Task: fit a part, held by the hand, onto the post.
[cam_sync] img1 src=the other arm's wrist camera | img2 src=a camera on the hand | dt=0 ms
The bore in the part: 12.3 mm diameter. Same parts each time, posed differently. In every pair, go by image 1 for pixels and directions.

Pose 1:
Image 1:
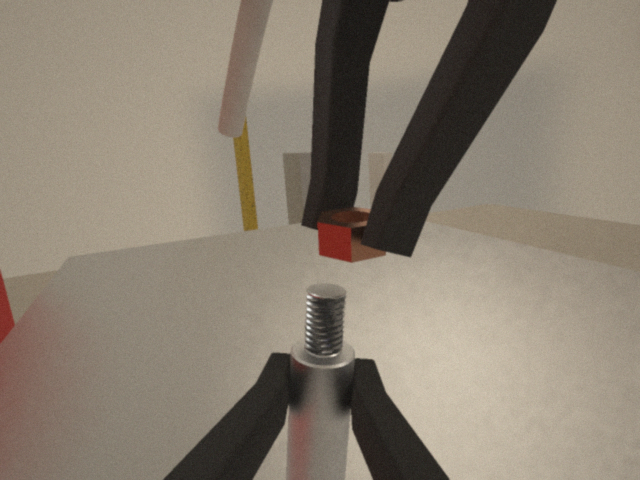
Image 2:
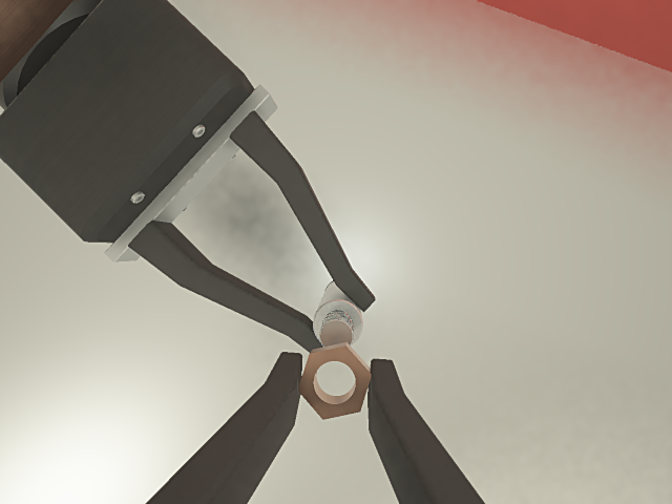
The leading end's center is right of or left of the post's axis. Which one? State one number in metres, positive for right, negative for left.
0.007

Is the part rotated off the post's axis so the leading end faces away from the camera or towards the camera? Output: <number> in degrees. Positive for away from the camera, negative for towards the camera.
6

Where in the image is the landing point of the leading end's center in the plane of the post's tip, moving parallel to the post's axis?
[350, 283]

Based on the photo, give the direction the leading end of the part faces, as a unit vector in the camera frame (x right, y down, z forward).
[0.04, 0.94, 0.33]

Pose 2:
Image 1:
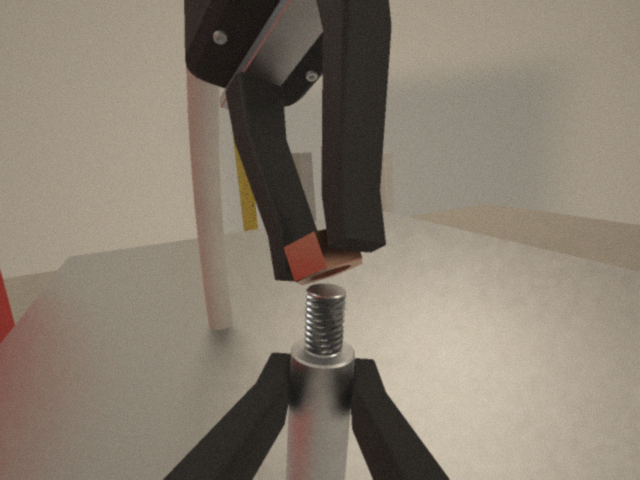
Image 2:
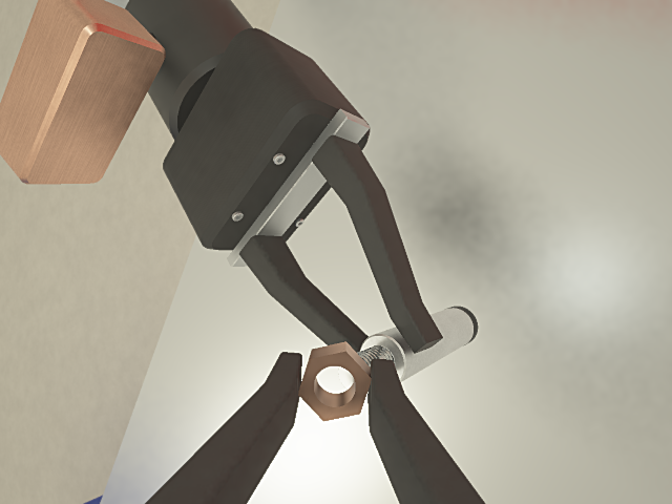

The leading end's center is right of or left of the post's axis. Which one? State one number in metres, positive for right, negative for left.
0.001

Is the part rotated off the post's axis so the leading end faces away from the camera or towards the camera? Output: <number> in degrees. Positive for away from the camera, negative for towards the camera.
-26

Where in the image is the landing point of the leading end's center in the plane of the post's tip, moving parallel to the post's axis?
[329, 292]

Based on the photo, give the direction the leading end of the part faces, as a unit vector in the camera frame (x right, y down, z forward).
[0.33, 0.92, -0.21]

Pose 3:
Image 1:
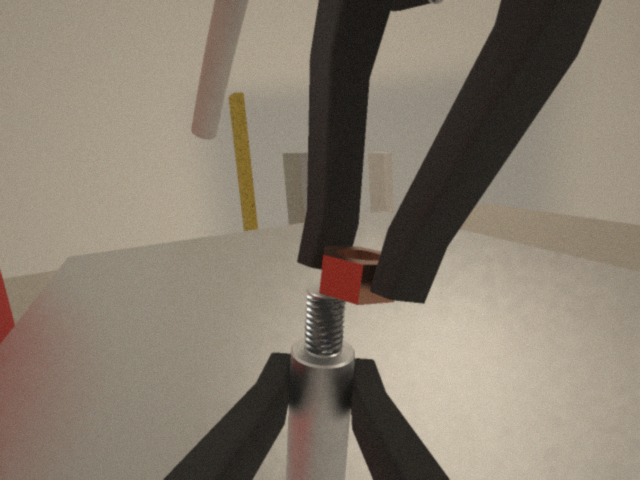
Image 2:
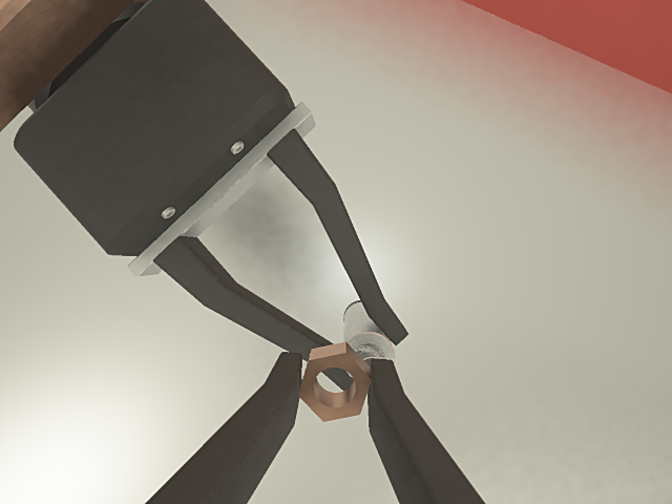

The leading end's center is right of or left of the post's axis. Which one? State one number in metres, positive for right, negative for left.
0.008

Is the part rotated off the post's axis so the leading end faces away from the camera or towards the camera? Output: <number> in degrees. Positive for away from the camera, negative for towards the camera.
-3

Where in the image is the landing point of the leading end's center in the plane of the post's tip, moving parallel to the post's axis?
[354, 302]

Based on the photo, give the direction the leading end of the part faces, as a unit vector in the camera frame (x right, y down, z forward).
[-0.11, 0.98, 0.18]

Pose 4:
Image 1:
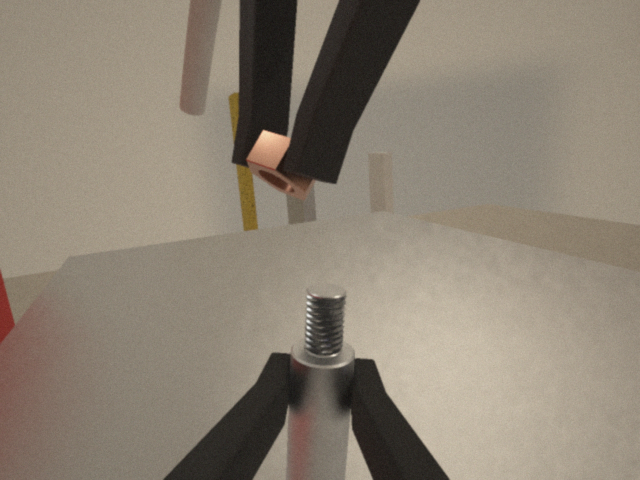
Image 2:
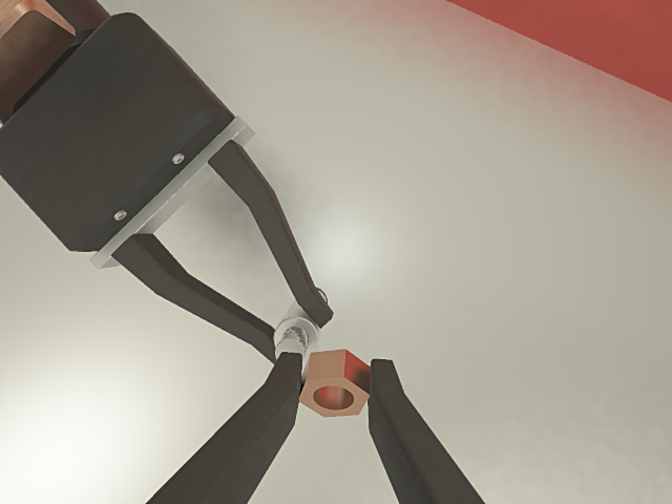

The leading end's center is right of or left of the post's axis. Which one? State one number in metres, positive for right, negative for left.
-0.016

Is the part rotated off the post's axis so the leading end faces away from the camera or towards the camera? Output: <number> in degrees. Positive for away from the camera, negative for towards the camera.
-22

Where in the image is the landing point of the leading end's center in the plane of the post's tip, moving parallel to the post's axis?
[273, 275]

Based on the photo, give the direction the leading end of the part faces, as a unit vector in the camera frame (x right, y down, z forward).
[-0.47, 0.87, -0.15]
